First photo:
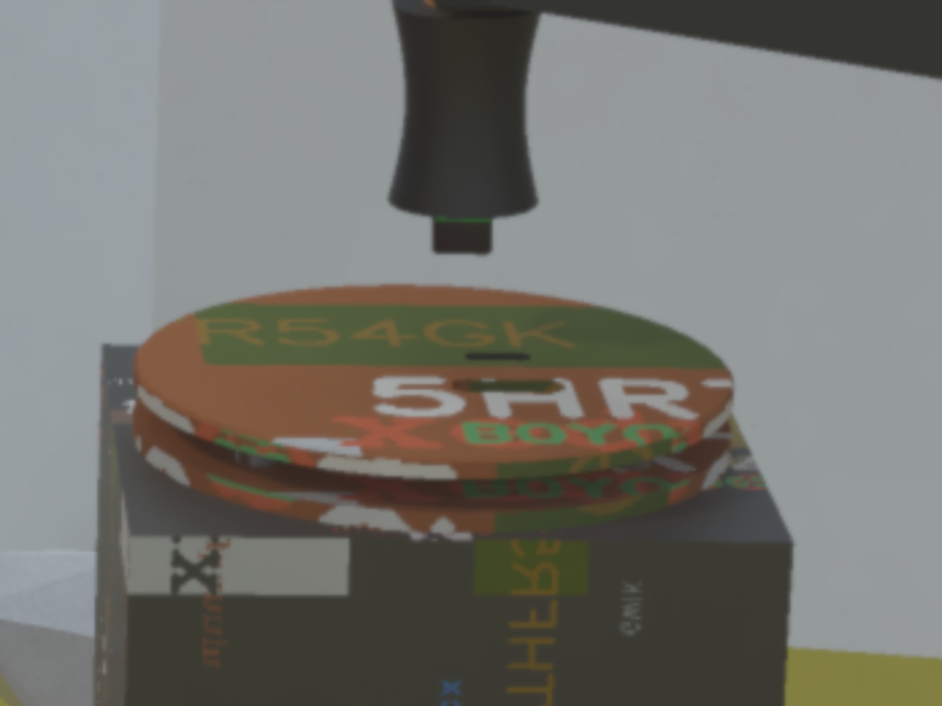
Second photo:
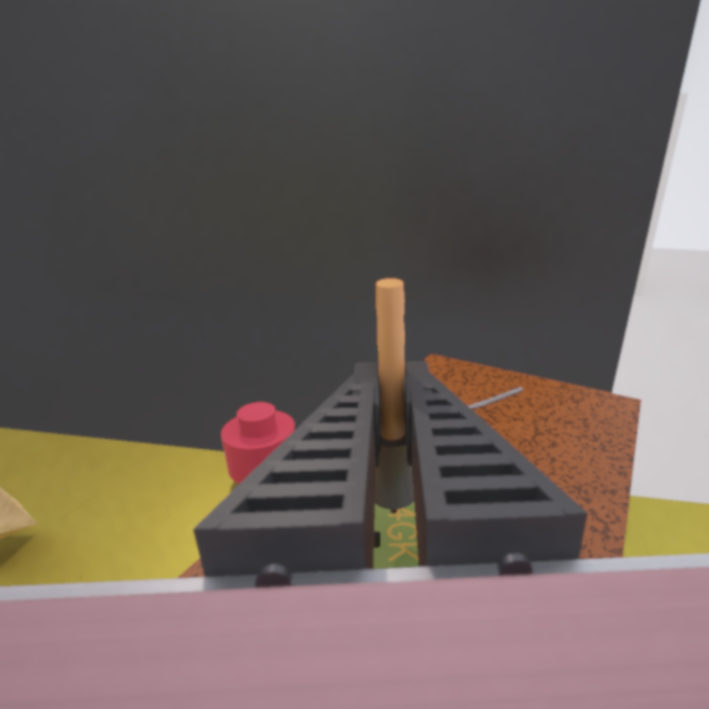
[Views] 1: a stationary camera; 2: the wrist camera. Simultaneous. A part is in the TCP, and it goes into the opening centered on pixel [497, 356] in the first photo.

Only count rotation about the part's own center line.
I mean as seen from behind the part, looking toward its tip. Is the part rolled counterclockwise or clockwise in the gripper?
clockwise
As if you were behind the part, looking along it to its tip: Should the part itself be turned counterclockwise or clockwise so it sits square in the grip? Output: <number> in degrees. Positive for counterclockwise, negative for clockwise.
7
